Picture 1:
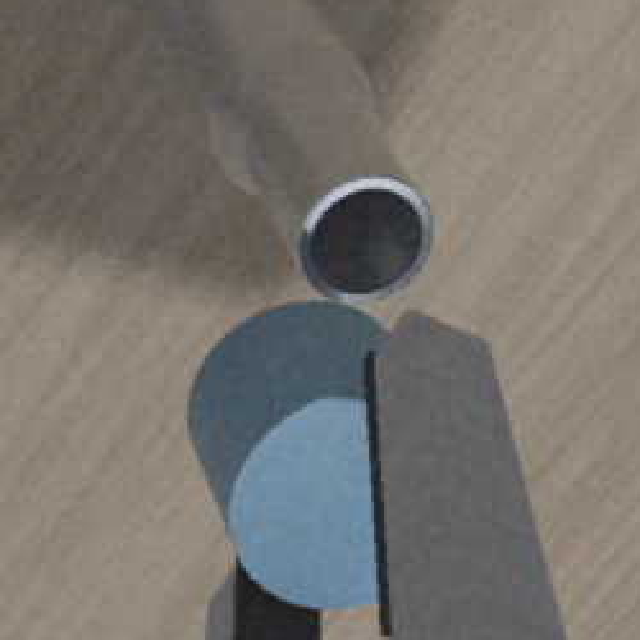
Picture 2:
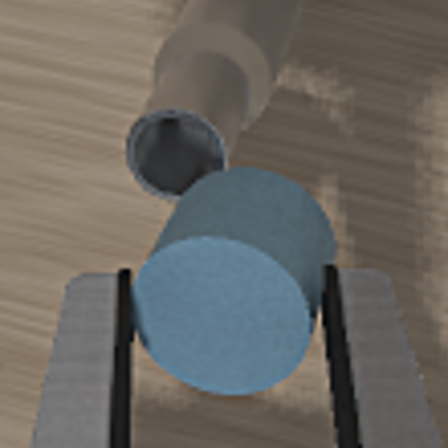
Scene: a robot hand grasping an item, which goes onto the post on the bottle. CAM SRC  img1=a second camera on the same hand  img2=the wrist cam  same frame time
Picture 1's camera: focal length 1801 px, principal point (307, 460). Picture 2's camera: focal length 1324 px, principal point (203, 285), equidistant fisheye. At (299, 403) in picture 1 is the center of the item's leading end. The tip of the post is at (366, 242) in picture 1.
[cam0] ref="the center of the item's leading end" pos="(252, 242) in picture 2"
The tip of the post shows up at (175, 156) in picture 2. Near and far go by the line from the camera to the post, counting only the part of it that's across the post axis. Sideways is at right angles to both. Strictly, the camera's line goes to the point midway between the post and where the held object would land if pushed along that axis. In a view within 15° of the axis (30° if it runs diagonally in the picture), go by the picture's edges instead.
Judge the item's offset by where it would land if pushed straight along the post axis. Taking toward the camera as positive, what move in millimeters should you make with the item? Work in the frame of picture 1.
3.3 mm

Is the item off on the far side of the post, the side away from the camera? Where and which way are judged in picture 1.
Yes
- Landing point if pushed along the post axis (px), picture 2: (266, 196)
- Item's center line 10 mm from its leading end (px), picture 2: (231, 290)
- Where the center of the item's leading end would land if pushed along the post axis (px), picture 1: (266, 334)

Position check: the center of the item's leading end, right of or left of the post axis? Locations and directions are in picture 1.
Left

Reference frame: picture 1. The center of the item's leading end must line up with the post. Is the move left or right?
Right
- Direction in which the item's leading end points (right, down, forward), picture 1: [-0.25, -0.49, 0.84]

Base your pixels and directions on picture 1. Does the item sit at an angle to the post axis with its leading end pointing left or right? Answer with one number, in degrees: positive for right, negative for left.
-2

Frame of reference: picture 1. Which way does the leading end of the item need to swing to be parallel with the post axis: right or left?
Right
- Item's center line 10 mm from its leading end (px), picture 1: (333, 466)
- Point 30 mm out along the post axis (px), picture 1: (486, 439)

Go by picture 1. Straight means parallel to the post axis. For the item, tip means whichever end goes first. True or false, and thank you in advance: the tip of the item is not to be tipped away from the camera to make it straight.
True

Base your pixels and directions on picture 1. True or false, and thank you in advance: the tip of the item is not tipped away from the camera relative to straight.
False
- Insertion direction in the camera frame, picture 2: [0.17, -0.49, 0.85]
